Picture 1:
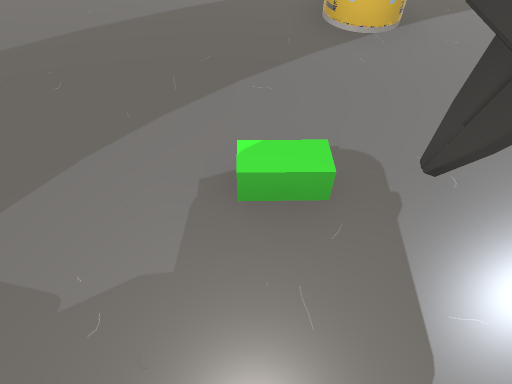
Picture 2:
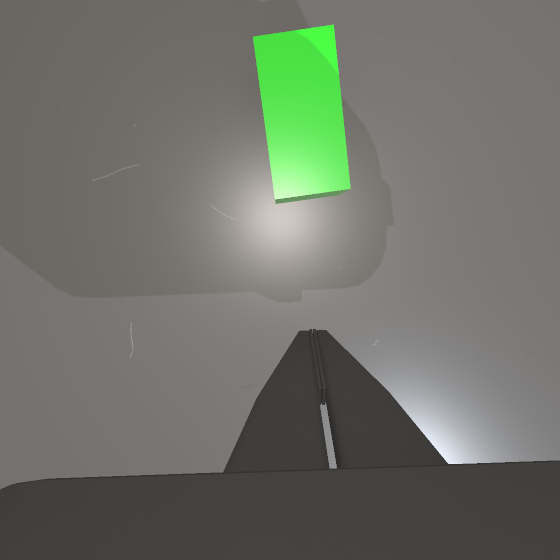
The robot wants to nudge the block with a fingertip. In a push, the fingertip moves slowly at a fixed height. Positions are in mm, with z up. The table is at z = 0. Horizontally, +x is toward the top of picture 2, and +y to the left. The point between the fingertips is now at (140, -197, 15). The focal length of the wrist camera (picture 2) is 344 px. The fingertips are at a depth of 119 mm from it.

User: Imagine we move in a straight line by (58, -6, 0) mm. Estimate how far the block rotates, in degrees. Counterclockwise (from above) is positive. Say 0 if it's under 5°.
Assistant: 9

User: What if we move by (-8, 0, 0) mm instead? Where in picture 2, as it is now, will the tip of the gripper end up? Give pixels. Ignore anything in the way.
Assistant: (311, 359)

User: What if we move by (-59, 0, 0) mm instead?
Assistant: (310, 489)

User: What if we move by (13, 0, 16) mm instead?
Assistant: (318, 312)
